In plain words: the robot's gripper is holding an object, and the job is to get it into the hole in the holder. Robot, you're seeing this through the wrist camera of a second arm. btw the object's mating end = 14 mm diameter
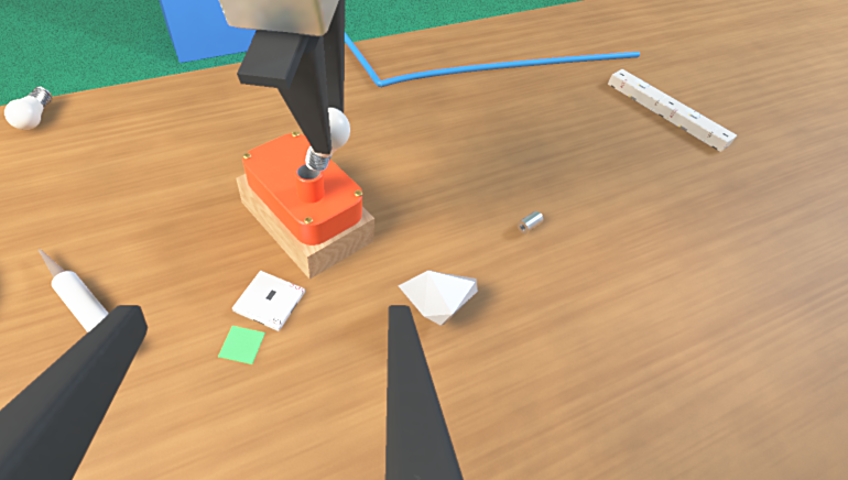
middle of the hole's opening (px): [308, 171]
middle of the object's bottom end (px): [316, 163]
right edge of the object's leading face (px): [326, 164]
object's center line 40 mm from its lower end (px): [334, 115]
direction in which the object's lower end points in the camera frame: [-0.37, 0.51, 0.78]
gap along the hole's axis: 0.0083 m
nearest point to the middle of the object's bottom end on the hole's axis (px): [307, 161]
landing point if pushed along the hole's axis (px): [316, 173]
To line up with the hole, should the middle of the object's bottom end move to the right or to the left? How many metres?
left, 0.0048 m
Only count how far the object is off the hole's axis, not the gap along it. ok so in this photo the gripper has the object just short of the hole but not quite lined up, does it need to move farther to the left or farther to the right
farther to the left
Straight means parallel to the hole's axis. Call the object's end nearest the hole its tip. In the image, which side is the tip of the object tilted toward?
Left
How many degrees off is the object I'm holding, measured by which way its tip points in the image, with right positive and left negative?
-17°
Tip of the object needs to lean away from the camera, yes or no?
No
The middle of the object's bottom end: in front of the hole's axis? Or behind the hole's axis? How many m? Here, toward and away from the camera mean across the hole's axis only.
in front, 0.0019 m
